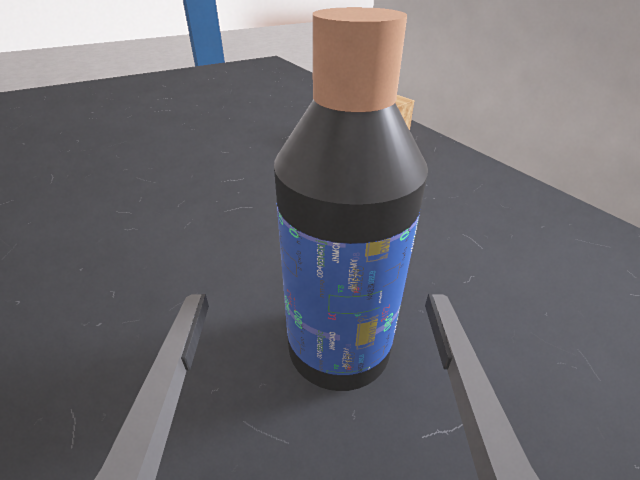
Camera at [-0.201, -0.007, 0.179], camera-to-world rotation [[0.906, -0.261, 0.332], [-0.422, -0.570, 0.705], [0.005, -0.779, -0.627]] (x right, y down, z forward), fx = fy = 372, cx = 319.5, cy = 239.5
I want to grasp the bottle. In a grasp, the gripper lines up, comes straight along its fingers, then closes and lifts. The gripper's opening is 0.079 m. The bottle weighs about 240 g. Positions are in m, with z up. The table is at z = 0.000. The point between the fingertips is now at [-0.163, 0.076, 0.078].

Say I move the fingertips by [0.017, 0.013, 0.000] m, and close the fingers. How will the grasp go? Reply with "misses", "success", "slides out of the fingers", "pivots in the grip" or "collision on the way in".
slides out of the fingers

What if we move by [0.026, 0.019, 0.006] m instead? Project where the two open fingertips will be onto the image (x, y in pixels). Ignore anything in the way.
[259, 237] and [452, 237]

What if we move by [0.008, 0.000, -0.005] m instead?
[231, 302] and [440, 301]

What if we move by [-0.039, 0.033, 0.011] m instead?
[78, 252] and [292, 252]

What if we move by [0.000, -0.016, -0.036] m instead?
[232, 388] and [434, 387]

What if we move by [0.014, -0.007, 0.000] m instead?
[249, 301] and [469, 301]

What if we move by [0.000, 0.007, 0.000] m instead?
[203, 287] and [414, 286]

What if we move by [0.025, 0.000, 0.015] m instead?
[269, 249] and [489, 249]

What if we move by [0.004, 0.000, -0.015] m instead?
[224, 322] and [427, 322]
